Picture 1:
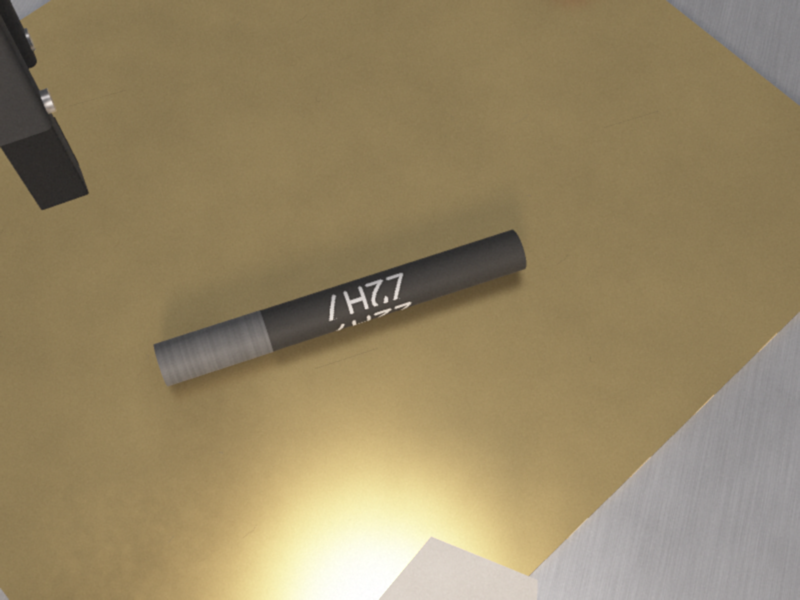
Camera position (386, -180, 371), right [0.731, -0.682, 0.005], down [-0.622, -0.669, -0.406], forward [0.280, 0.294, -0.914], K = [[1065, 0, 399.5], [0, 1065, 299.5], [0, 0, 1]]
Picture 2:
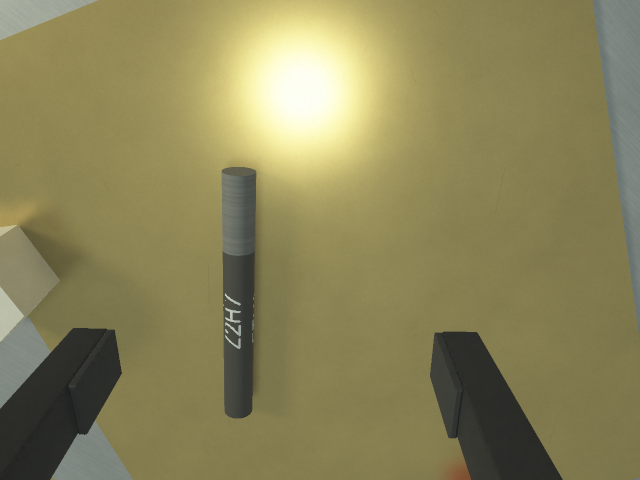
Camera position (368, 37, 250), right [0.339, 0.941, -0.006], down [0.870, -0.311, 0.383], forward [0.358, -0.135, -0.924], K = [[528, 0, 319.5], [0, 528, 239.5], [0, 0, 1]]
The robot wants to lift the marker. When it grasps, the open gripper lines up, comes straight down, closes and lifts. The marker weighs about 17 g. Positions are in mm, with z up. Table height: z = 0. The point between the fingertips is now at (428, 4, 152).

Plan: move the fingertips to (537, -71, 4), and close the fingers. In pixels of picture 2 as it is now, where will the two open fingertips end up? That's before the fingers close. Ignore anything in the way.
(184, 390) and (305, 391)

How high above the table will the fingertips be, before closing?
4 mm

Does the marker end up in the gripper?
Yes.
